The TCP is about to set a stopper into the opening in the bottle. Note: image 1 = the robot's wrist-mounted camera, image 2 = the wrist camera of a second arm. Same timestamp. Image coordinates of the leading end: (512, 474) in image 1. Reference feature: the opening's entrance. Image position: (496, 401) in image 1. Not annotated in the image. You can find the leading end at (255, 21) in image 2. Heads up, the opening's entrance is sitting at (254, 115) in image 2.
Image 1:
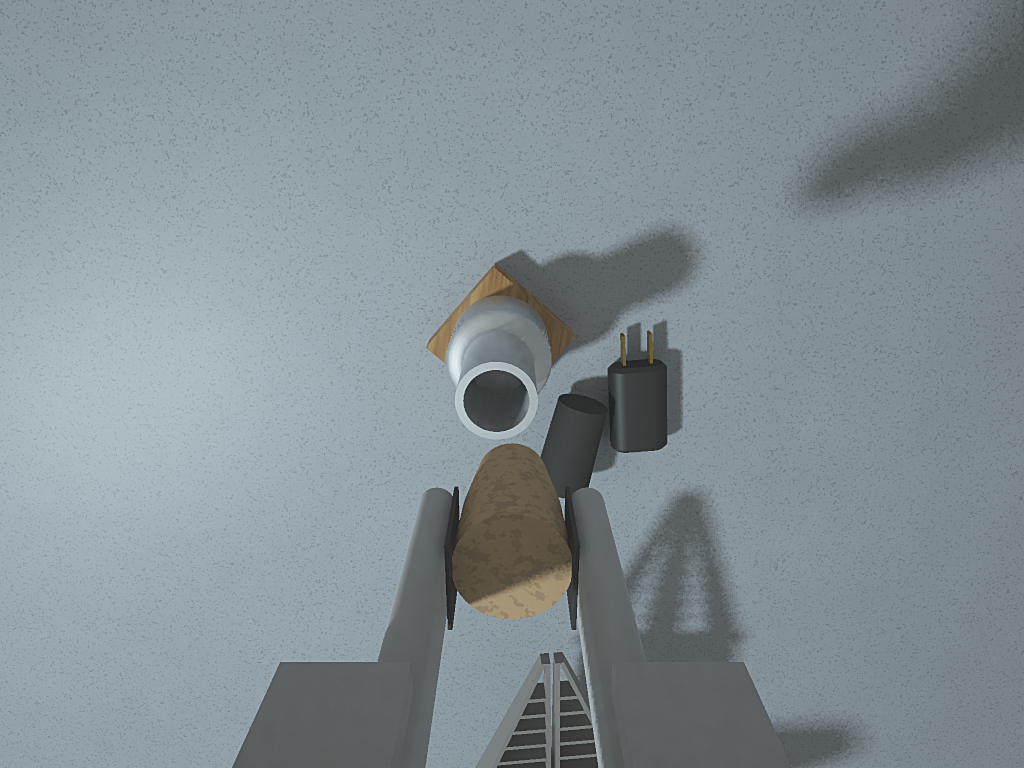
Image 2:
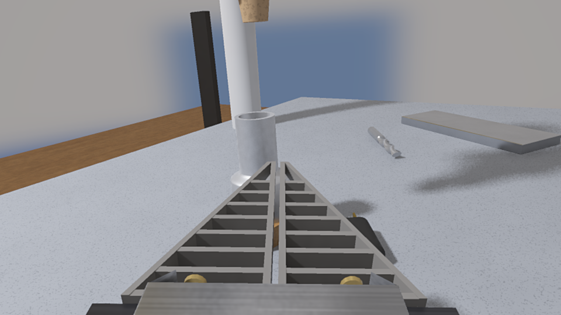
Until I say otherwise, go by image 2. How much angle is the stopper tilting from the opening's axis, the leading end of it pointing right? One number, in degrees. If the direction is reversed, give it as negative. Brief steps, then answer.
Leading end at (255, 21)
10 mm back along its center line: (254, 5)
If it were straight, that would be at (254, 5)
The difference has a component of 0.0 px right
At about 1.5 px/mm, that's 0.0 / 1.5 = 0.0 mm
Its rear end leans asin(0.0 / 10) = 0° that way
=> 0
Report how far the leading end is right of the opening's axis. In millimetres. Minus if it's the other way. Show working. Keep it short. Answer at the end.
Leading end at (255, 21), opening at (254, 115)
Gap along the axis ≈ 63.5 mm
Pushed straight in, it lands at (262, 113)
Its miss has a component of 8.2 px right
Scale that way ≈ 1.39 px/mm
Offset = 8.2 / 1.39 = 5.9 mm
=> 5.9
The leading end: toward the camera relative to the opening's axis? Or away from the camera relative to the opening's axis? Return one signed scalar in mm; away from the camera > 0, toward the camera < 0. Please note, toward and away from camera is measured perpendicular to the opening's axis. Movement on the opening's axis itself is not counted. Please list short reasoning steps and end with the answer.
Image 2: leading end at (255, 21), opening at (254, 115)
Image 1: leading end at (512, 474), opening at (496, 401)
Let g be the gap along the axis, d the offset away from image 2's camera, and s the offset to the right in image 2
s ≈ 5.9 mm
In image 2 it looks 62.9 mm out along the axis: 0.98 g + 0.2 d = 62.9
In image 1 it looks 18.1 mm out along the axis: 0.35 g - 0.92 d - 0.16 s = 18.1
Solving: g = 63.5 mm, d = 3.4 mm
=> 3.4
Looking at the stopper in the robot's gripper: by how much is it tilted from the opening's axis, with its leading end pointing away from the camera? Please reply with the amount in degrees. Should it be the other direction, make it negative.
-1
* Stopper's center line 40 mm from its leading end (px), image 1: (512, 568)
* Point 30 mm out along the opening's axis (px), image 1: (494, 436)
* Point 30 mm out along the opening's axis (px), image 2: (251, 73)
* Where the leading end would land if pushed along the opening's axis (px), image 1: (512, 389)
